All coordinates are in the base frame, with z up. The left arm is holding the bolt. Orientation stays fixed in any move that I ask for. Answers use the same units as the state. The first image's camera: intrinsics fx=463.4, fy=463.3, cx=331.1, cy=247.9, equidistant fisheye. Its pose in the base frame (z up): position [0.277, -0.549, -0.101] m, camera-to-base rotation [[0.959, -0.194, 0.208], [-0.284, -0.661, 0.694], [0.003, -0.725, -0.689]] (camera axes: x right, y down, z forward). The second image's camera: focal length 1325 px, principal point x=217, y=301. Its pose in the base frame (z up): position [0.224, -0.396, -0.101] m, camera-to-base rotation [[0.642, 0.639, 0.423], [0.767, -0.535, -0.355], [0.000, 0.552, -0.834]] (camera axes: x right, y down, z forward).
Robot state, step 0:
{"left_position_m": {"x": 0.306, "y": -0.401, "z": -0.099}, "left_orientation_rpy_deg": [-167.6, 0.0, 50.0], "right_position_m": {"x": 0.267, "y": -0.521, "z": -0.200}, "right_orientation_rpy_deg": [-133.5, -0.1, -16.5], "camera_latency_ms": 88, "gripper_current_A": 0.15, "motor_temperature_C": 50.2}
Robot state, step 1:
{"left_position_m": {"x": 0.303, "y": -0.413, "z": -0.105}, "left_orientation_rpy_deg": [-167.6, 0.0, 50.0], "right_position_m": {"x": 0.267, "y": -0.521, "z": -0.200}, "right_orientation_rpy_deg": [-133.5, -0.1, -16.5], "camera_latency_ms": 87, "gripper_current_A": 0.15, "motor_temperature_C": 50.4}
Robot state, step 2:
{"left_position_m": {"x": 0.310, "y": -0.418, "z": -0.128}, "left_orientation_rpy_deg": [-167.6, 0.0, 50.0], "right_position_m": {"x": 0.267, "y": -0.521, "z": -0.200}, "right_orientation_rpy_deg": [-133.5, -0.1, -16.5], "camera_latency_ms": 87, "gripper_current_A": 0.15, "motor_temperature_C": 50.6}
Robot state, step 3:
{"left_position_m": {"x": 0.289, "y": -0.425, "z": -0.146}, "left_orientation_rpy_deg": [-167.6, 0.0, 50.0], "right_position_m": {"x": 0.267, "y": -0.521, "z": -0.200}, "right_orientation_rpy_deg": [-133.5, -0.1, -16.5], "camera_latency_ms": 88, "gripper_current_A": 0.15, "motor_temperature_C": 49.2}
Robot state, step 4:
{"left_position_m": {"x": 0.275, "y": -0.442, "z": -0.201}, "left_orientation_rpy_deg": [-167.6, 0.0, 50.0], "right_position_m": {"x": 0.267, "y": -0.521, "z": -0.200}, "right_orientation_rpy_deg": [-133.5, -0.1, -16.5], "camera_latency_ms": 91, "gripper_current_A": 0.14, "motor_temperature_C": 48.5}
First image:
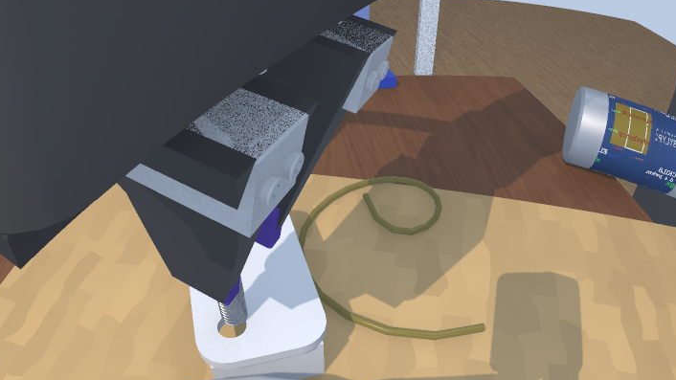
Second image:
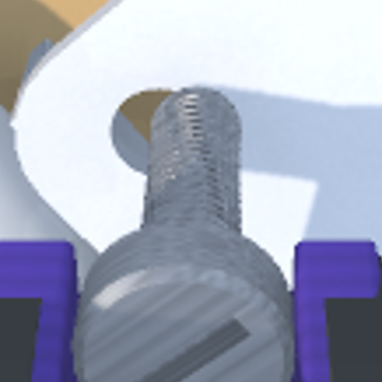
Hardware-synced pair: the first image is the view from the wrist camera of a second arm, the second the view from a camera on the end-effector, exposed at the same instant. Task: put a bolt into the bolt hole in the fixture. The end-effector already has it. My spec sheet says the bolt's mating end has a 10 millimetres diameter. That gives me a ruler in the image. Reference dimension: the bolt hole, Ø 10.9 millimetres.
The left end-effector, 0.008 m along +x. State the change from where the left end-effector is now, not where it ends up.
{"x": 0.008, "y": 0.000, "z": 0.000}

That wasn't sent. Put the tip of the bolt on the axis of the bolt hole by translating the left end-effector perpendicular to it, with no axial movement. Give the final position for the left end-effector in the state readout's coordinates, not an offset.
{"x": 0.273, "y": -0.446, "z": -0.201}
